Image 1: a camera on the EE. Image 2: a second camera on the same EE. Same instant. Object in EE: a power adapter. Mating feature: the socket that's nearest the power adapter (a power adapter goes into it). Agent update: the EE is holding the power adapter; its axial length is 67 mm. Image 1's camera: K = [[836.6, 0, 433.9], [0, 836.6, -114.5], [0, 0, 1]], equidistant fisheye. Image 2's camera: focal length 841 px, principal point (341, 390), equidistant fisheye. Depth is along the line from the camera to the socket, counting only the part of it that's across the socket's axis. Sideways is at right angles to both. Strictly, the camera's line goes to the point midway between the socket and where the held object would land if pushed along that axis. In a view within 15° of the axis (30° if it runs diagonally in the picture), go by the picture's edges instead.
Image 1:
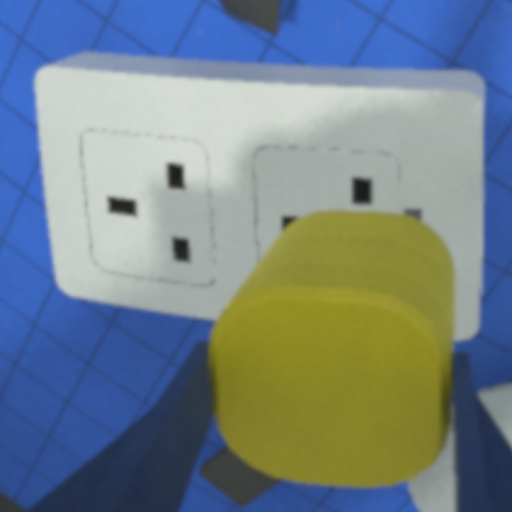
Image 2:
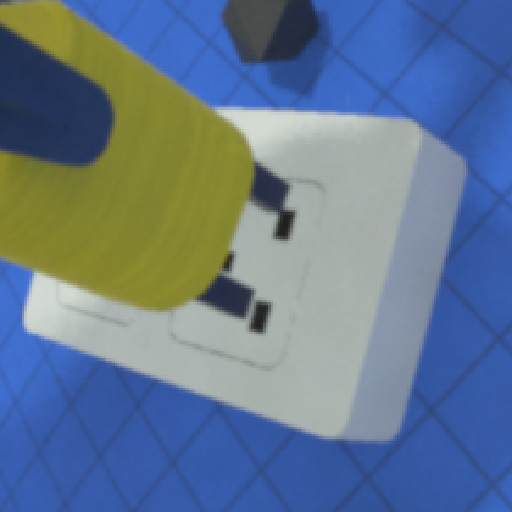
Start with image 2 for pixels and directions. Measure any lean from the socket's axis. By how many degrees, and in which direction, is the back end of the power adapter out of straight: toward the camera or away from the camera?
2°, toward the camera
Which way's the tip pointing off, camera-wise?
Away from the camera.
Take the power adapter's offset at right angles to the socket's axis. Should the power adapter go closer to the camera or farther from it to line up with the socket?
Farther
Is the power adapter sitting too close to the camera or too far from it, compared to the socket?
Too close
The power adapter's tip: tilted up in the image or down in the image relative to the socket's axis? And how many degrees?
6° down
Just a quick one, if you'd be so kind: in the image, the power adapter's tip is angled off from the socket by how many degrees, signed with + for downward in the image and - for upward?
+6°
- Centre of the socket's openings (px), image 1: (326, 227)
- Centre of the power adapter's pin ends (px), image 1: (372, 263)
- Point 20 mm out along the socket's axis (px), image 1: (309, 259)
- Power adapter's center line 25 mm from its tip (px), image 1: (358, 303)
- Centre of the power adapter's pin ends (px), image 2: (226, 244)
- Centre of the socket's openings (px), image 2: (242, 264)
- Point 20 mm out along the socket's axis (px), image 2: (183, 245)
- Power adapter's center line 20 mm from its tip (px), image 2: (163, 210)
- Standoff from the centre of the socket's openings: 23.2 mm
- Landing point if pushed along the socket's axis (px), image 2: (293, 267)
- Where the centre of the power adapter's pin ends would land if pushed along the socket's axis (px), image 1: (386, 225)
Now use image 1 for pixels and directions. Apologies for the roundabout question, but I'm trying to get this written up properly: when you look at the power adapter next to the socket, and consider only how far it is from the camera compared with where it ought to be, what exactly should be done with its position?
Move it farther from the camera
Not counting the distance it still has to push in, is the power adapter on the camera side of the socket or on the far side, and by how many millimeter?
On the camera side, 7.5 mm.
